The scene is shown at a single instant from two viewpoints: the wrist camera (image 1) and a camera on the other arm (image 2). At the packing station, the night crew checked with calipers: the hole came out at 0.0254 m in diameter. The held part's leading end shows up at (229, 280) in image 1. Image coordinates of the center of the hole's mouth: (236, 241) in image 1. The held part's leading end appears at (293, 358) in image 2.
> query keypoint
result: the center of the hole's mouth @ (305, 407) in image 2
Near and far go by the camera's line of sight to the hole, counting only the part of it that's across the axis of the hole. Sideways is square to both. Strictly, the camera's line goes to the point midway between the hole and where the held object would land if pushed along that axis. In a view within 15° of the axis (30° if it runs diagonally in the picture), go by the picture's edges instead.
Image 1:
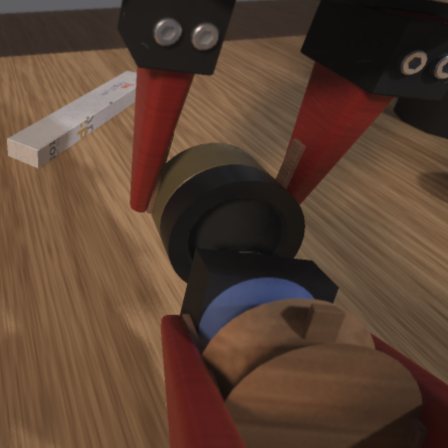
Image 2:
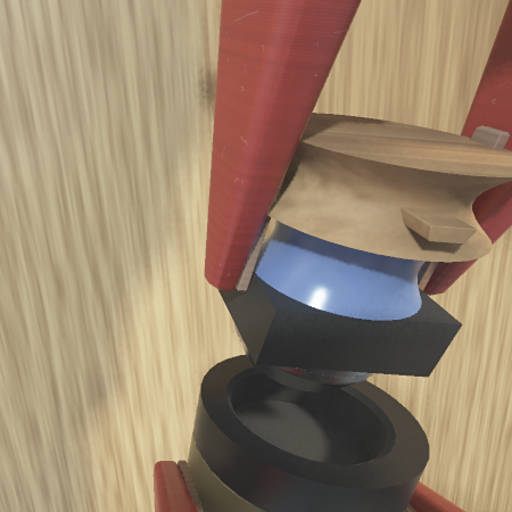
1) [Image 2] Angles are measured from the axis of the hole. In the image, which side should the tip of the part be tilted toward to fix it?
Right
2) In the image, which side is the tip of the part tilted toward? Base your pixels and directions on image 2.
Left
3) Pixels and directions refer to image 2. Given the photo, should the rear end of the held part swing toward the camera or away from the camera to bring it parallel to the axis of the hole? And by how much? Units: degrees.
away, 3.9 deg
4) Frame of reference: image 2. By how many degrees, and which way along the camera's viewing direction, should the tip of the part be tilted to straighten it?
3.9° toward the camera
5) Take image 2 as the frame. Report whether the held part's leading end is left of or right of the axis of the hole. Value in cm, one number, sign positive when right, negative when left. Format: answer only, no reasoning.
-0.41
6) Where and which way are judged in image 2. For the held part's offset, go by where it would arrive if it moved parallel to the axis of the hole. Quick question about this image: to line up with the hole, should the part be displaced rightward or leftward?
It should be displaced rightward.
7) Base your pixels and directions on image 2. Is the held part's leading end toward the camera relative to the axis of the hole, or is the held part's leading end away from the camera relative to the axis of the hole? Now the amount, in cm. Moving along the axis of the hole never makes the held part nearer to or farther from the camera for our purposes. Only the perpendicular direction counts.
away, 0.87 cm
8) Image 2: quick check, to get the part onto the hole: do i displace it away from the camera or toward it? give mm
toward the camera, 8.7 mm
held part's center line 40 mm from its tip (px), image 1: (312, 416)
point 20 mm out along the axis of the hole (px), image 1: (272, 296)
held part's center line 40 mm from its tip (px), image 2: (384, 150)
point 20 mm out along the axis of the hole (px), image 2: (335, 308)
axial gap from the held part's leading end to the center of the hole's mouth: 0.42 cm
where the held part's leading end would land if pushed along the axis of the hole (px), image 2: (288, 376)
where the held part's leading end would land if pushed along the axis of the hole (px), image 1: (223, 269)
